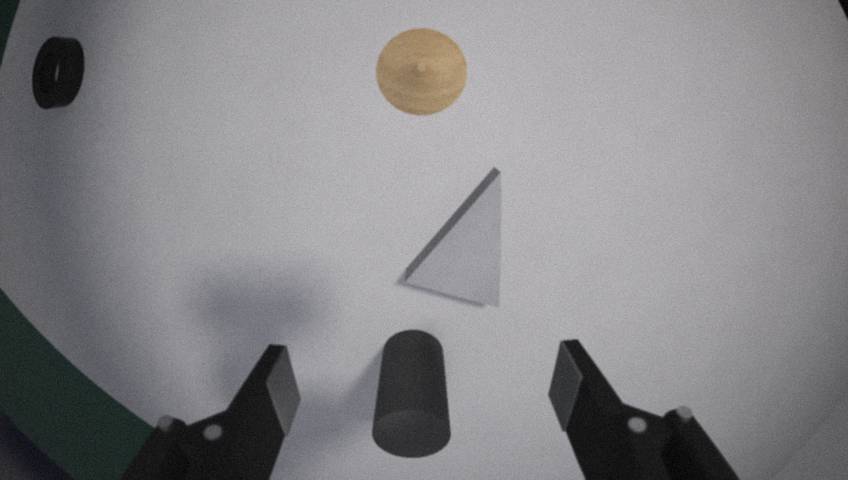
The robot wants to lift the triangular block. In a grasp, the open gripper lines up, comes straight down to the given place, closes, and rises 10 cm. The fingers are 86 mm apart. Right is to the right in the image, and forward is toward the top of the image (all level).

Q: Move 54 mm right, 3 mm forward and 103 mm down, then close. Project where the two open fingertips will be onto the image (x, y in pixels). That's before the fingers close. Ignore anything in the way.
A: (441, 251) and (582, 248)

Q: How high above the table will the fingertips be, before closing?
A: 11 mm

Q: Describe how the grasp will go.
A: A finger hits the triangular block on the way in.

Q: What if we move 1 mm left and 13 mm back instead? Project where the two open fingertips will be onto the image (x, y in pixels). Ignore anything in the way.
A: (298, 400) and (543, 397)

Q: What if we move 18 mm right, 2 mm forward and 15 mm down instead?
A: (353, 345) and (586, 335)

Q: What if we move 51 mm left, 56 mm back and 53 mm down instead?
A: (254, 381) and (407, 389)

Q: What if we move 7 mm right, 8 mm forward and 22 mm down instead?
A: (324, 320) and (555, 314)

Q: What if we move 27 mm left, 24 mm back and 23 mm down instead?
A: (262, 376) and (463, 381)

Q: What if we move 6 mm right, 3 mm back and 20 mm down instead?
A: (325, 347) and (551, 341)

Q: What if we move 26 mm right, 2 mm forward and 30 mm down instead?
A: (379, 322) and (590, 313)

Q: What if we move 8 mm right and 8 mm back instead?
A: (320, 393) and (569, 385)
